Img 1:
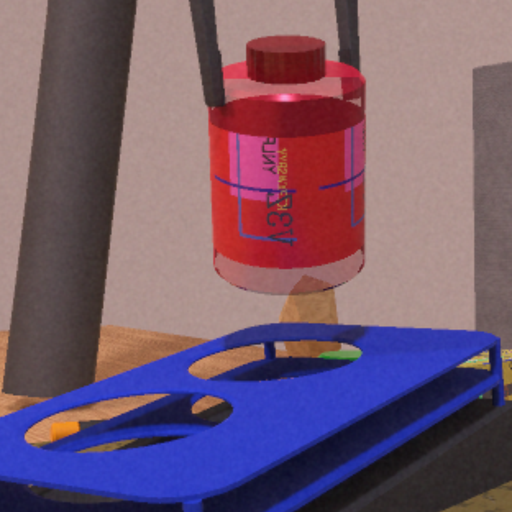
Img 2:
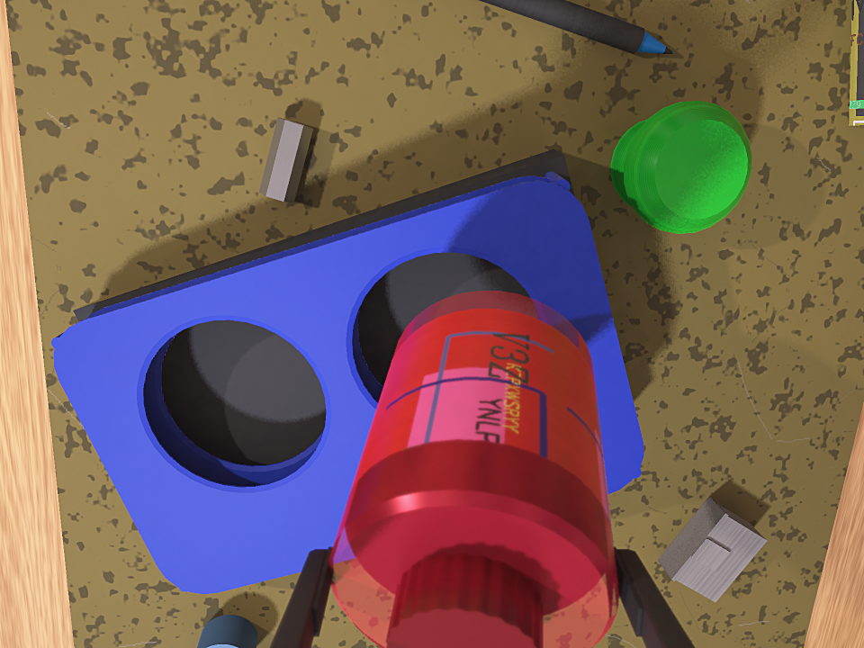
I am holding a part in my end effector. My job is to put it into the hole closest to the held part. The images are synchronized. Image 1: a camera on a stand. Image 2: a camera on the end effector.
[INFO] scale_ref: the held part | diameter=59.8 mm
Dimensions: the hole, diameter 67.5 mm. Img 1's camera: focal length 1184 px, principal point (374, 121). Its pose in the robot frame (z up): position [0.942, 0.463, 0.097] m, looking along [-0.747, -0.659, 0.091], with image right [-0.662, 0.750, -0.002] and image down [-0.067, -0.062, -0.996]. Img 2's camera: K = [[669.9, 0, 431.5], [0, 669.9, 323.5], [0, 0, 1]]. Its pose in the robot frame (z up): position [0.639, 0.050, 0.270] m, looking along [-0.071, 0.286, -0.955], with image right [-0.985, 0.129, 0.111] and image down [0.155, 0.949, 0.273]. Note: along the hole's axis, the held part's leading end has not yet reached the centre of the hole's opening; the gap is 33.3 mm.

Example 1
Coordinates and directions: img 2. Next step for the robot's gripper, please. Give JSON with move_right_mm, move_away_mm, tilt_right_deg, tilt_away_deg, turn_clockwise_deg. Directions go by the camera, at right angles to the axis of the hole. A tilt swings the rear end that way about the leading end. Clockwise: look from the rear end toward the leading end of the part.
{"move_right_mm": -13.9, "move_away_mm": 3.1, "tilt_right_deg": 7, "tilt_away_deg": -14, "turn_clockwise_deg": 0}
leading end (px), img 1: (289, 265)
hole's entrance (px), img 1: (275, 357)
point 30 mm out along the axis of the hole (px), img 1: (269, 280)
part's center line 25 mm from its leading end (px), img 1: (288, 206)
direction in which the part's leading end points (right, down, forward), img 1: [0.00, 0.96, 0.29]
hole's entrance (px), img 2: (447, 347)
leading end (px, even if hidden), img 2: (491, 373)
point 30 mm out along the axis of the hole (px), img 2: (446, 381)
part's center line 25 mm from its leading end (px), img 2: (486, 428)
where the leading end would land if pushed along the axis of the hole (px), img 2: (486, 336)
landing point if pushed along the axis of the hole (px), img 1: (296, 348)
